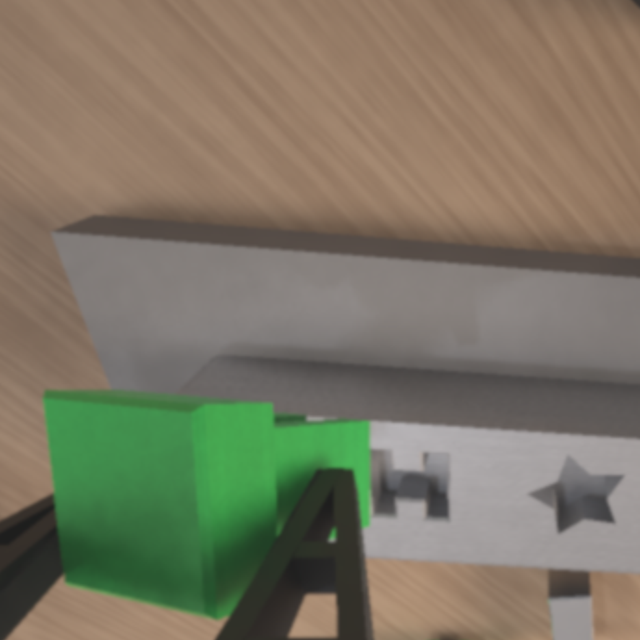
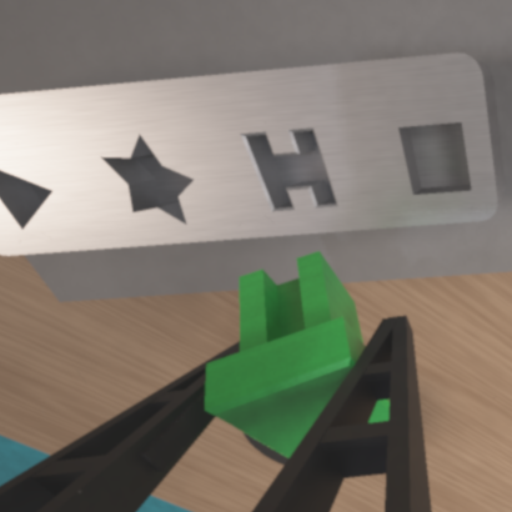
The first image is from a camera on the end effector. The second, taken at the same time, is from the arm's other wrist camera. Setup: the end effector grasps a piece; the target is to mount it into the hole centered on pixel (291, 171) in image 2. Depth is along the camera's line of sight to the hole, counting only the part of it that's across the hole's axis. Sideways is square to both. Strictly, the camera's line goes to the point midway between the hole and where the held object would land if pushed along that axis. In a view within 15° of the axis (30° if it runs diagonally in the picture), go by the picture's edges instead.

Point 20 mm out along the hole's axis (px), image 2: (252, 184)
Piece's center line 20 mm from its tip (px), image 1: (248, 482)
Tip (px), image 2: (301, 287)
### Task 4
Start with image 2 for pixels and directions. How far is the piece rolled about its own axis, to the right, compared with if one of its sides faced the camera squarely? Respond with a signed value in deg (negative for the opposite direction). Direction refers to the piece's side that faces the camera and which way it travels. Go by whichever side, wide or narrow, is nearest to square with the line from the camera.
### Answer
-24
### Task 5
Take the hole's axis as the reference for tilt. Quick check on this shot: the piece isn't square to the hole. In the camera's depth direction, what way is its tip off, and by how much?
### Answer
Away from the camera, 13°
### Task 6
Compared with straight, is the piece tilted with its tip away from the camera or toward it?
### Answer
It's tilted with its tip away from the camera.
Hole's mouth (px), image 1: (408, 486)
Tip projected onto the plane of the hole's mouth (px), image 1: (365, 396)
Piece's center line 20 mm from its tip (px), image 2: (308, 344)
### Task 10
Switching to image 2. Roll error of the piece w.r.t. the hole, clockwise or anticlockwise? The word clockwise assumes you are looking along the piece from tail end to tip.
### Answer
Anticlockwise
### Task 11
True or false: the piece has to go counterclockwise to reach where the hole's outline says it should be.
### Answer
False.
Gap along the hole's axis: 30.0 mm
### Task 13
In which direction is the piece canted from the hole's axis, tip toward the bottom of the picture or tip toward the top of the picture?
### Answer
Up
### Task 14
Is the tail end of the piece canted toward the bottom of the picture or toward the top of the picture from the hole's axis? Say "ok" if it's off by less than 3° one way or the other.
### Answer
Down
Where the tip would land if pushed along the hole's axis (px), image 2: (346, 251)
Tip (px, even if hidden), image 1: (329, 468)
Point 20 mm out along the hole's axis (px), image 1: (393, 536)
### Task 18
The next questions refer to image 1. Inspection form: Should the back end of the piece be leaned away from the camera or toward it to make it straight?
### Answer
The back end should be leaned 15° away from the camera.
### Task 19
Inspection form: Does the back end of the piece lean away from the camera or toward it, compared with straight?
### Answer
The back end leans 15° toward the camera.
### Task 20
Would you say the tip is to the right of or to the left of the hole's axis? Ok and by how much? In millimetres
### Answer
16.8 mm left
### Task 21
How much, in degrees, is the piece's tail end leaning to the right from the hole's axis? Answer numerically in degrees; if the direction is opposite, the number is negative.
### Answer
-28
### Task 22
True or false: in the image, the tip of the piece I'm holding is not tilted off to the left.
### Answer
True
